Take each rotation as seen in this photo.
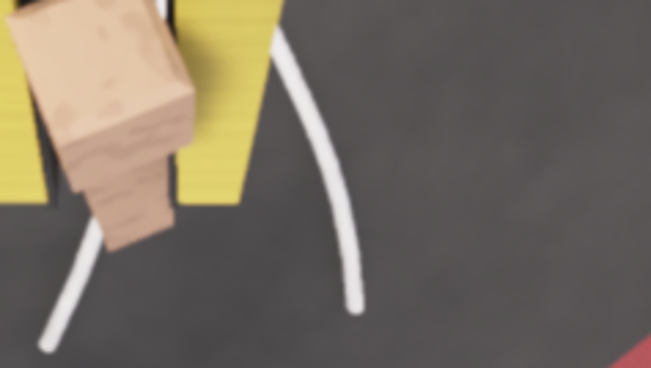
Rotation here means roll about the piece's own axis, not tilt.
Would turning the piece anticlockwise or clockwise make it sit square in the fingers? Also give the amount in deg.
clockwise, 23°
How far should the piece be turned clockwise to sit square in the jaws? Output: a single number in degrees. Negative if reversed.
+23
